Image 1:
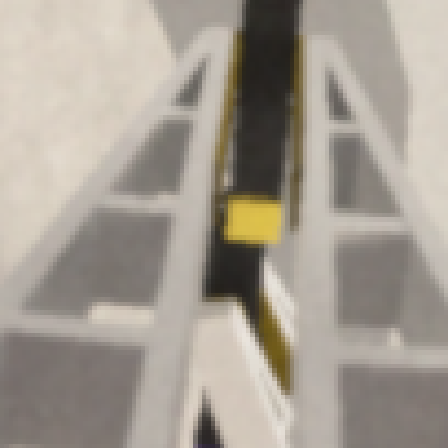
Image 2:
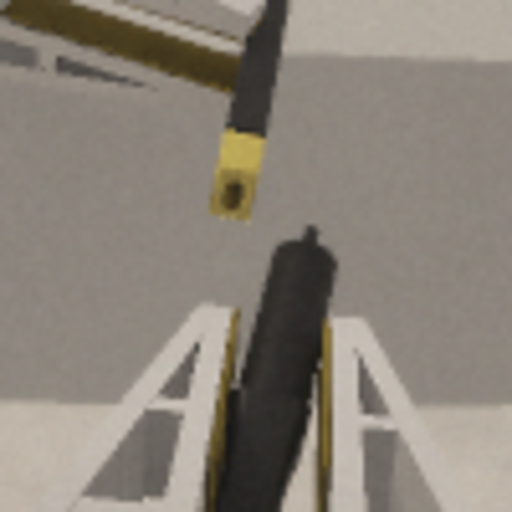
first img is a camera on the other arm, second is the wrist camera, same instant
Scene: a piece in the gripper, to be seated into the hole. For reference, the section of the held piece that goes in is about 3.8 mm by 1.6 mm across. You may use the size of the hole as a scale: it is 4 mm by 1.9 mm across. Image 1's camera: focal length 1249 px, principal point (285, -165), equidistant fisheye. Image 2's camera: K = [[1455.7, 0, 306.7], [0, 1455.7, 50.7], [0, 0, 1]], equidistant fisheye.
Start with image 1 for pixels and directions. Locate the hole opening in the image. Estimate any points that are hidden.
(253, 231)
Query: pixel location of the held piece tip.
(236, 191)
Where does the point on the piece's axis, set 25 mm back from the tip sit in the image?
(230, 324)
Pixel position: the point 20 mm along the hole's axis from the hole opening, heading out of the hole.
(244, 334)
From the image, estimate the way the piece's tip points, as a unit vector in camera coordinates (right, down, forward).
[0.06, -0.93, -0.36]
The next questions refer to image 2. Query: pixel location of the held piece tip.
(310, 239)
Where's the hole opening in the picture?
(232, 196)
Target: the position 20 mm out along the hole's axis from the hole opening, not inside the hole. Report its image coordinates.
(207, 322)
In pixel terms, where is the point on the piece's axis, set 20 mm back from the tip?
(281, 363)
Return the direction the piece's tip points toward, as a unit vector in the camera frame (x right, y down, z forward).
[0.14, -0.49, 0.86]
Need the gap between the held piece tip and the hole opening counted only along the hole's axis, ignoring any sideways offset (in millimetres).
1.2 mm
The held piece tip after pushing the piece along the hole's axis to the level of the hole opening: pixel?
(311, 232)
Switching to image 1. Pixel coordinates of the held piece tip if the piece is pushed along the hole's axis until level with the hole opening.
(237, 184)
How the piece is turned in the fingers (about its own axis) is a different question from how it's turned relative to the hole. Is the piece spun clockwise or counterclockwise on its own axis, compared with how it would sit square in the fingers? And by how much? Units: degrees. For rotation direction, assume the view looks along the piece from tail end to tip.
Unclear from this view: somewhere between 33.0° clockwise and 2.0° counterclockwise. A closer look or another angle would help.
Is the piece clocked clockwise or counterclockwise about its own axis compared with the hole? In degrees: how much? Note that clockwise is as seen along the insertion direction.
Unclear from this view: somewhere between 22.0° clockwise and 14.0° counterclockwise. I'd look again from closer, or from another side.
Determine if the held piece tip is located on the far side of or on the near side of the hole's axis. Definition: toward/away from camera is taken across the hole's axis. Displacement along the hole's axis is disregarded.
Far side
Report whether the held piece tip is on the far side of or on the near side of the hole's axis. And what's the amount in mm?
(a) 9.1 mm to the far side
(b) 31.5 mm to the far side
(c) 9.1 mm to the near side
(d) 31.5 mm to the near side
a
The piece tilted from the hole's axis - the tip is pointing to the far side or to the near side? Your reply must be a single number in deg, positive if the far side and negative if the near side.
+3.9
